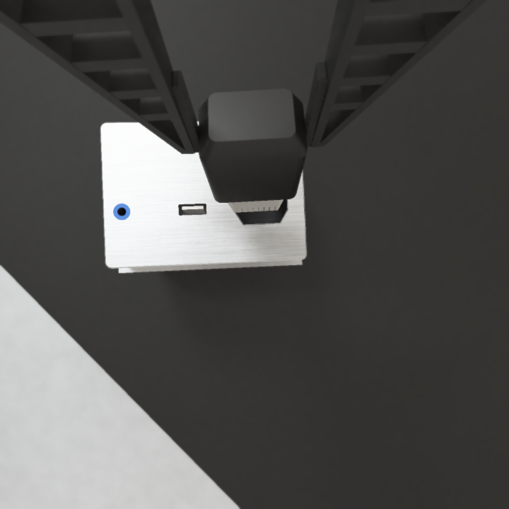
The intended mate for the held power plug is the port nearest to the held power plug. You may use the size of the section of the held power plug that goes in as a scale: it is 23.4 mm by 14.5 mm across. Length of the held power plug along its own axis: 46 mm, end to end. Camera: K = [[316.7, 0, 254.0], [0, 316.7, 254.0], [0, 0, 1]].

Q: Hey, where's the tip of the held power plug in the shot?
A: (255, 193)
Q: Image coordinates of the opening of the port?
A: (261, 207)
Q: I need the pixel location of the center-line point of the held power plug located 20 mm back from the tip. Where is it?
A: (253, 167)
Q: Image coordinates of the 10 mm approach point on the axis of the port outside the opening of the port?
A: (263, 203)
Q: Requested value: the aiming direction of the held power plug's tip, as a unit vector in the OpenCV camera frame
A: [0.02, 0.23, 0.97]
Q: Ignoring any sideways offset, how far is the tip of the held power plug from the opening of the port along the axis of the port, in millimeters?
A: Hard to tell when looking along the axis: roughly 18 to 34 mm. A look from the side would settle it.
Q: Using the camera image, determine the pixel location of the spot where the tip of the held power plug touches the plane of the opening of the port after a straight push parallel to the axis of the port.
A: (251, 204)
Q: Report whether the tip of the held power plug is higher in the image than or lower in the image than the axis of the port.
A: higher
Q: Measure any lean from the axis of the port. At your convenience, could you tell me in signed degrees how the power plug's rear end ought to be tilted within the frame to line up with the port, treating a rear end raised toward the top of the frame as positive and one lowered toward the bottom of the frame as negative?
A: -12°
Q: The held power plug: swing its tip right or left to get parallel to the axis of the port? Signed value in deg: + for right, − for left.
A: -5
